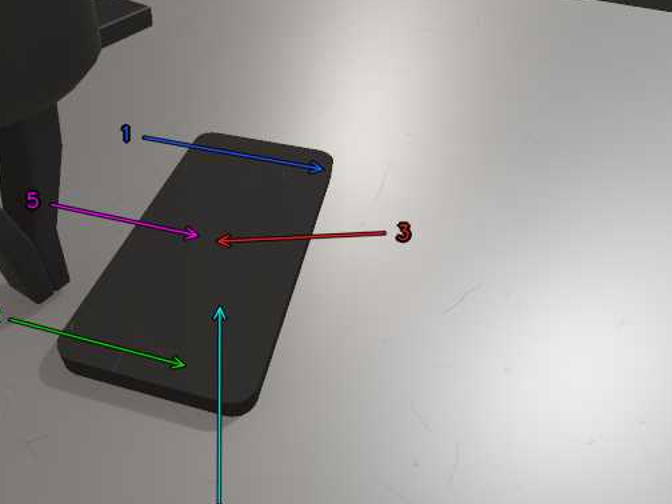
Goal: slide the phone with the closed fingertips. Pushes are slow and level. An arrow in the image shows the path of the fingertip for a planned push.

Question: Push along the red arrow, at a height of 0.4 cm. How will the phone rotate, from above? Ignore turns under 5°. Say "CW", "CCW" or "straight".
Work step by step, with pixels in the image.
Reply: The push goes from (384, 233) to (218, 241).
In the image, it goes mostly left.
The center of mass is at (220, 241).
The push's line passes through the center of mass.
Pushing left, through the center of mass, slides it with almost no turn.
Answer: straight
